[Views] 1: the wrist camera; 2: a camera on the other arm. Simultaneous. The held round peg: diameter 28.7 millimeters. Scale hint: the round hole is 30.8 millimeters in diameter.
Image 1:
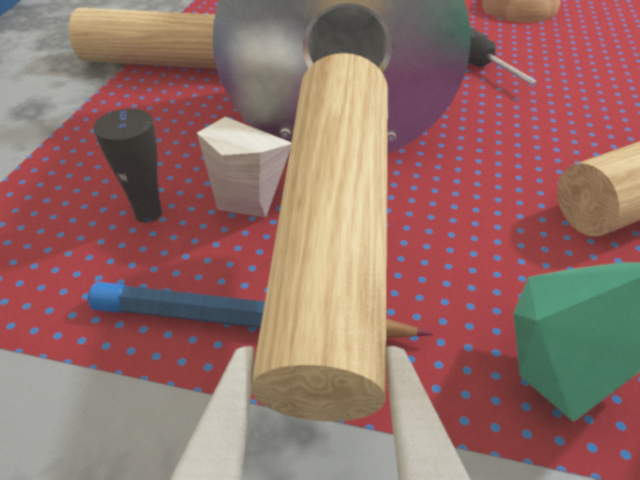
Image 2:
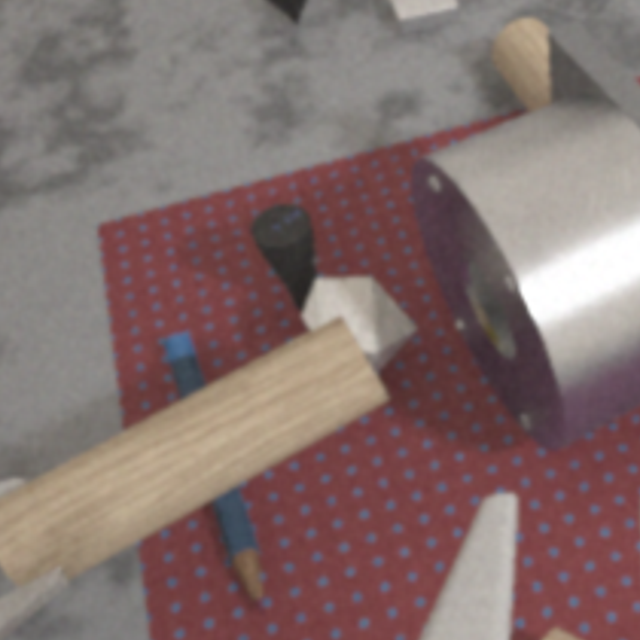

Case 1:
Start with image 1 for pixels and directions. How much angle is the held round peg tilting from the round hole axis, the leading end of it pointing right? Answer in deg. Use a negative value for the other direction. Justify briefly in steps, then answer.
Leading end at (344, 91)
50 mm back along its center line: (334, 202)
If it were straight, that would be at (338, 184)
The difference has a component of 3.1 px left
At about 3.67 px/mm, that's 3.1 / 3.67 = 0.8 mm
Its back end leans asin(0.8 / 50) = 1° that way, so its leading end points right
Answer: 1
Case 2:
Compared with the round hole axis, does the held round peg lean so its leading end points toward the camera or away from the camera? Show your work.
Leading end at (344, 91)
50 mm back along its center line: (334, 202)
If it were straight, that would be at (338, 184)
The difference has a component of 18.8 px away from the camera
At about 2.87 px/mm, that's 18.8 / 2.87 = 6.6 mm
Its back end leans asin(6.6 / 50) = 8° that way, so its leading end points toward the camera
Answer: toward
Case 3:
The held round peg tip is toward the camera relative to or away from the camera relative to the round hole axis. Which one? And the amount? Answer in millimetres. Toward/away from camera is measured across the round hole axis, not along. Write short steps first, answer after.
Image 1: leading end at (344, 91), round hole at (347, 48)
Image 2: leading end at (365, 357), round hole at (486, 307)
Let g be the gap along the axis, d the offset away from image 1's camera, and s the offset to the right in image 1
s ≈ -0.2 mm
In image 1 it looks 13.7 mm out along the axis: 0.42 g + 0.91 d = 13.7
In image 2 it looks 38.4 mm out along the axis: 0.97 g + 0.19 d - 0.13 s = 38.4
Solving: g = 40.3 mm, d = -3.5 mm
Answer: toward, 3.5 mm
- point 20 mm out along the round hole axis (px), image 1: (345, 72)
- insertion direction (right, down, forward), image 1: [0.06, -0.69, 0.72]
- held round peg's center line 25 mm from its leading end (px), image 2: (288, 399)
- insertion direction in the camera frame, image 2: [0.85, -0.42, 0.31]
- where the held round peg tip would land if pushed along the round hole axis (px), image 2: (485, 300)
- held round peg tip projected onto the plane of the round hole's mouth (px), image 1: (347, 40)
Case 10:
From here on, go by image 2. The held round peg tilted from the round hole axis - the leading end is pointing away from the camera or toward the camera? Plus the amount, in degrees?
toward, 7 degrees
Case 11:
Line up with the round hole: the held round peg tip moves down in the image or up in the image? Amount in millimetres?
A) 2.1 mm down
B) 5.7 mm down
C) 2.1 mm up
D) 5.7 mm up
A
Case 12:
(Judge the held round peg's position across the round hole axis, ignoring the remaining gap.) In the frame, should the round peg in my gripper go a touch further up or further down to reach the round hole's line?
down
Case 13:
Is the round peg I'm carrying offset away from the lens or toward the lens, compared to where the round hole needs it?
It's offset toward the lens.
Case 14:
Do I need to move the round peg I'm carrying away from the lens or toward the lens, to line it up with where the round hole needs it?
I need to move it away from the lens.
